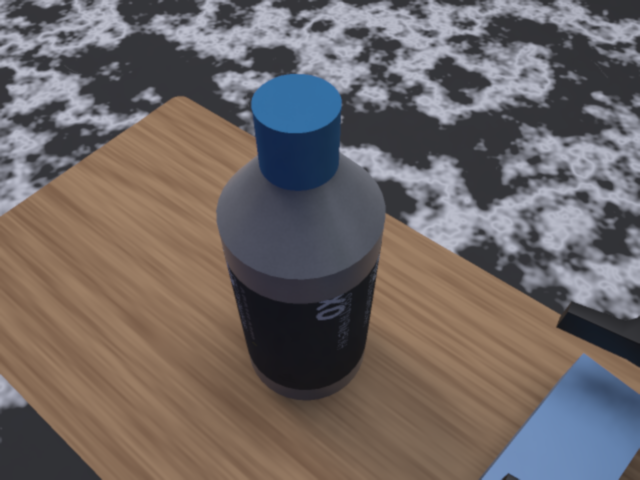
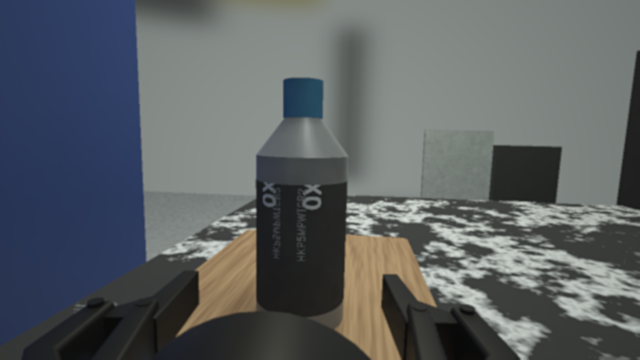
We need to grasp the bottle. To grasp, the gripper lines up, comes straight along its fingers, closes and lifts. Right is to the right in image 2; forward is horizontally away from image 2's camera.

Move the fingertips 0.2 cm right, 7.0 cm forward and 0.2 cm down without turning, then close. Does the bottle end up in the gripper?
No.
